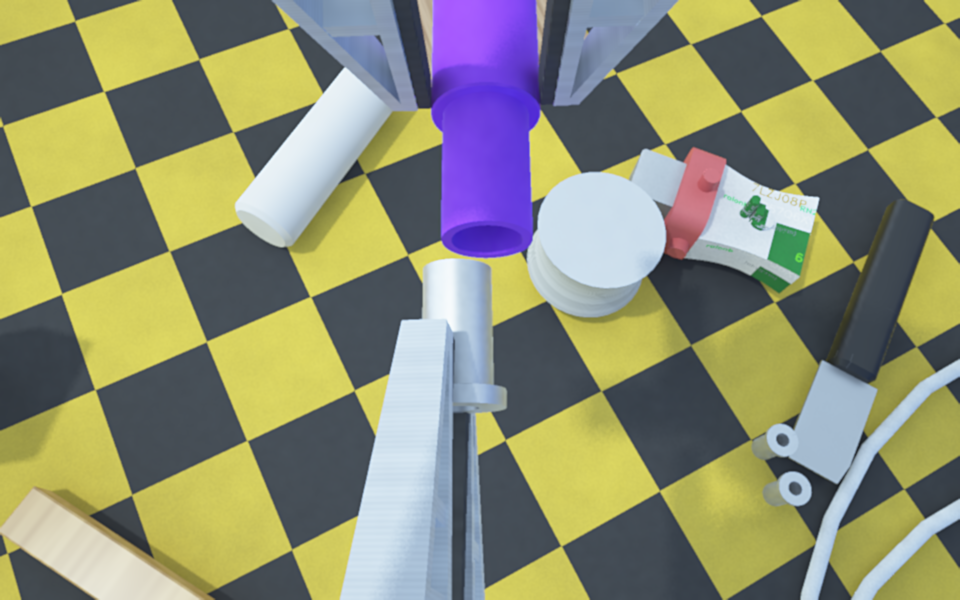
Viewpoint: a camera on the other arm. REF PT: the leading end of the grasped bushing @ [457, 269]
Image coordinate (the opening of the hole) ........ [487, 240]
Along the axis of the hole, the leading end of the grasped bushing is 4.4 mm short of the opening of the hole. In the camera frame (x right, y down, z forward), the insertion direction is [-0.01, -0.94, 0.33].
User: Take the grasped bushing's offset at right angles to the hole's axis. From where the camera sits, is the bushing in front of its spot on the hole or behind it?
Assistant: in front
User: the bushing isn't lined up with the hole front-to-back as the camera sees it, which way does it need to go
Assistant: back, away from the camera
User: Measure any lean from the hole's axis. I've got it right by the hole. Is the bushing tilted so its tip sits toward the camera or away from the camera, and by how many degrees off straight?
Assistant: Tip toward the camera, 5°
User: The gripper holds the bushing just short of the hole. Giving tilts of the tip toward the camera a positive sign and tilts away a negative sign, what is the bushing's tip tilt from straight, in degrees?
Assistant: +5°
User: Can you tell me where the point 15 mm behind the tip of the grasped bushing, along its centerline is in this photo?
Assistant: [458, 398]
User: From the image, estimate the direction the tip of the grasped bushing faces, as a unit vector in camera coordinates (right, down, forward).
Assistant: [-0.01, -0.97, 0.26]
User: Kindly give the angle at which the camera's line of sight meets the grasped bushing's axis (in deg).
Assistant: 73°
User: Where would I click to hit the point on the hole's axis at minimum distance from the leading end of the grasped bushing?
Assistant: [487, 274]
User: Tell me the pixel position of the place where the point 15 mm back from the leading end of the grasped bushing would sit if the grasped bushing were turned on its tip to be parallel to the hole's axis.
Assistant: [456, 396]
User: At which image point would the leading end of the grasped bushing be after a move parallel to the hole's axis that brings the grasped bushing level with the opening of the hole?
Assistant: [457, 235]
